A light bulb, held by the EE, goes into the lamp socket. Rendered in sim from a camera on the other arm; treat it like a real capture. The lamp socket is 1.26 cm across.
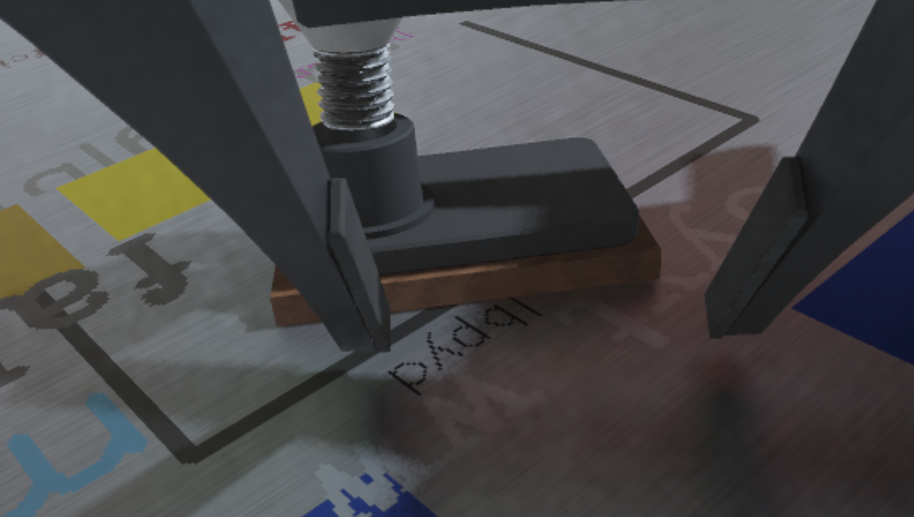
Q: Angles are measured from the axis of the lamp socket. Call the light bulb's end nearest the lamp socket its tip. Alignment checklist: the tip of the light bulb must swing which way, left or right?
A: right
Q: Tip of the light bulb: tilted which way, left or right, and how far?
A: 4° to the left
